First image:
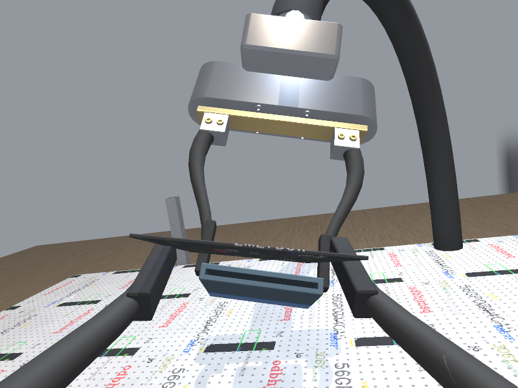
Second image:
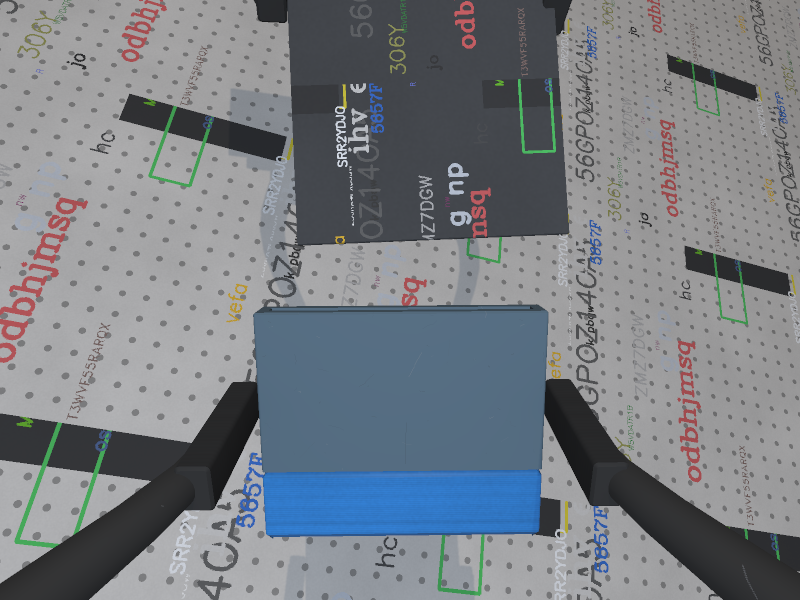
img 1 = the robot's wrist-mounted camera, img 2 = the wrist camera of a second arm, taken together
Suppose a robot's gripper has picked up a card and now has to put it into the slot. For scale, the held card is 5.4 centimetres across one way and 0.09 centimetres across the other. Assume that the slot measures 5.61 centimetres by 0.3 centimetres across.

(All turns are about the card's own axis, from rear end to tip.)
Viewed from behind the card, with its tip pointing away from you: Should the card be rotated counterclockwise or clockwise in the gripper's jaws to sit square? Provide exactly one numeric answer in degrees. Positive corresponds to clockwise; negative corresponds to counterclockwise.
-6
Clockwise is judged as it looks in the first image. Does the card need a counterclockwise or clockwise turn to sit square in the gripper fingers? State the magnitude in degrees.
Counterclockwise, 6°
